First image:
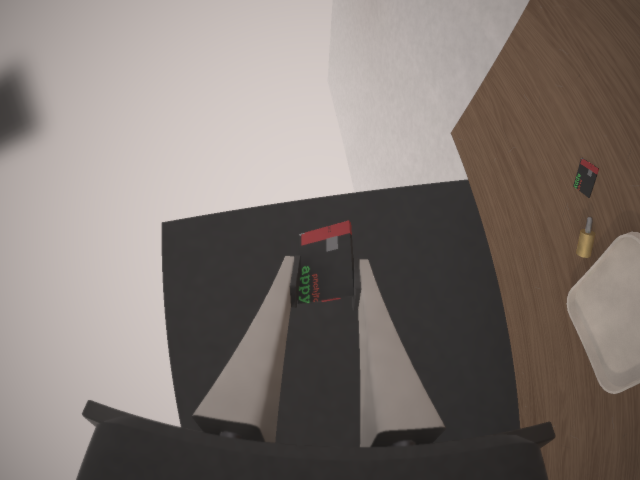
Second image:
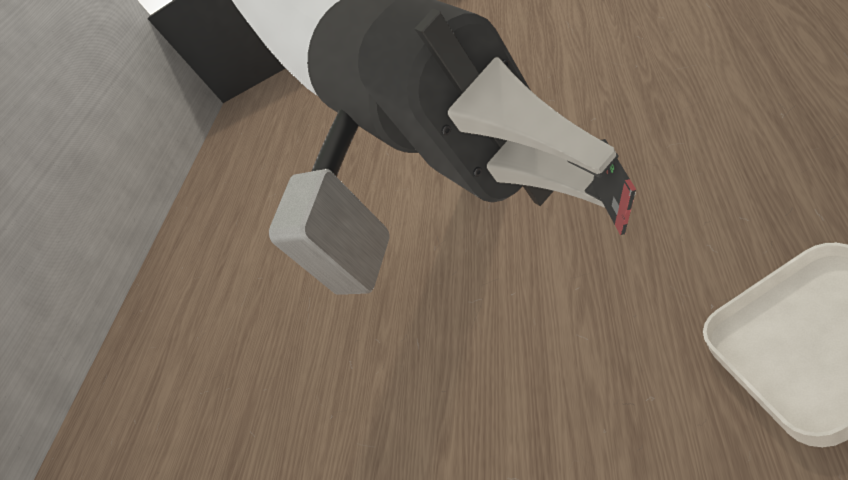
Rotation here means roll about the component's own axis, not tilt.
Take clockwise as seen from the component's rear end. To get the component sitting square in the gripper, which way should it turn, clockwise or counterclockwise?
Clockwise

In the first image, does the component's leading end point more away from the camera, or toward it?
Away

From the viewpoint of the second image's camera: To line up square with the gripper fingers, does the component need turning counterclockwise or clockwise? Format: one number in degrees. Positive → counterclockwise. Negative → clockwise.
28
